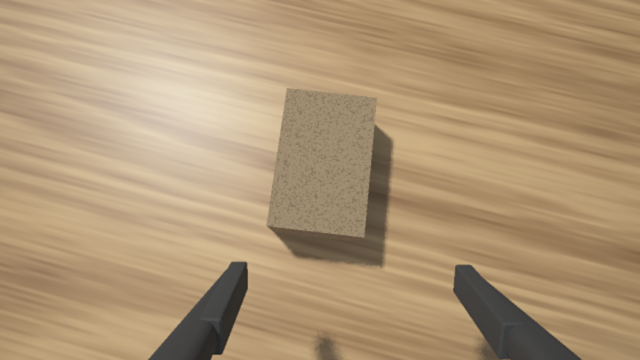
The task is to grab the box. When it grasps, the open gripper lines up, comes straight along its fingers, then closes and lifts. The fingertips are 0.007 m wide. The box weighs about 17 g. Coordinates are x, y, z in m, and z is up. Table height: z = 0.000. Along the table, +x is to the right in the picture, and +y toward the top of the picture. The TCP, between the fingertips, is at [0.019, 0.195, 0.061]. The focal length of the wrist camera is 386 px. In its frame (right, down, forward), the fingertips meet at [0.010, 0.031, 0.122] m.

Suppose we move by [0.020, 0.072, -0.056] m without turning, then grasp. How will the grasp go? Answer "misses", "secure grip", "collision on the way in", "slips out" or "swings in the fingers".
collision on the way in

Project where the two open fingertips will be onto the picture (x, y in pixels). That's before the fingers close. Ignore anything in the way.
[315, 125] and [445, 126]

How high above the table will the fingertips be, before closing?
0.005 m

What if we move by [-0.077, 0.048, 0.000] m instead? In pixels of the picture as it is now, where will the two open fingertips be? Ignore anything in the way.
[30, 132] and [219, 135]

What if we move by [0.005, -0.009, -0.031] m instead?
[273, 298] and [441, 300]

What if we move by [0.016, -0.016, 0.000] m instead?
[298, 327] and [509, 330]

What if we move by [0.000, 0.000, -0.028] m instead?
[261, 274] and [429, 276]
